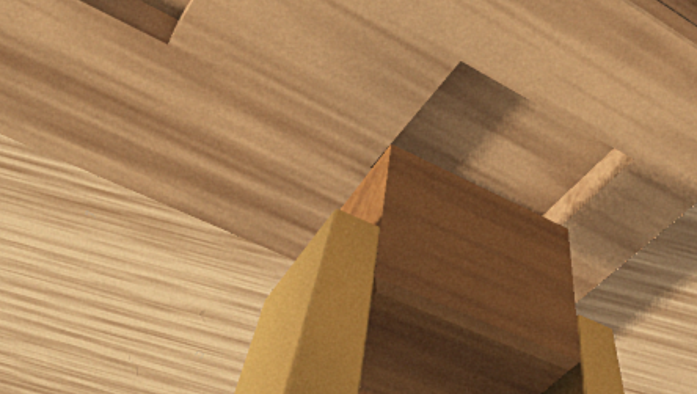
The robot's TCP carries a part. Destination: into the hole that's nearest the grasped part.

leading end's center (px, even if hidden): [443, 227]
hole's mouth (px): [502, 163]
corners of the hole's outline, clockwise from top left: [460, 60], [634, 159], [536, 249], [370, 167]
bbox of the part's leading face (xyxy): [329, 147, 557, 296]
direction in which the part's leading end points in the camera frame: [0.00, -0.65, 0.76]
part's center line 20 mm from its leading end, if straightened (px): [437, 351]
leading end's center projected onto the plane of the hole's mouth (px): [446, 154]

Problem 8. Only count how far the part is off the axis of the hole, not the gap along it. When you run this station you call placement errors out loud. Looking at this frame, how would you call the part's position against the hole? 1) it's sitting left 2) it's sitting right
1

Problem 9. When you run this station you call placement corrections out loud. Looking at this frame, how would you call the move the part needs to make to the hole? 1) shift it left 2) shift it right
2

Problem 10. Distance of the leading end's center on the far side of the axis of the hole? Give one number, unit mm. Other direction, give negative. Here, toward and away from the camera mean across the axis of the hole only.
-1.6

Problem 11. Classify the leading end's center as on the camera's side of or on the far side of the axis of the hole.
camera's side

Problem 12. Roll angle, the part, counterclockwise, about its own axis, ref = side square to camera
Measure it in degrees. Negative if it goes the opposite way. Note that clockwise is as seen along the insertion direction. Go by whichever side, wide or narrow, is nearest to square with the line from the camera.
-29

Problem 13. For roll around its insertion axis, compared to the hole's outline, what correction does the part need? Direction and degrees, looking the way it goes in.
Clockwise 2°

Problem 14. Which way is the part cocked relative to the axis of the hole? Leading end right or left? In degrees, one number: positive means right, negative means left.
0
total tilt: 0 deg
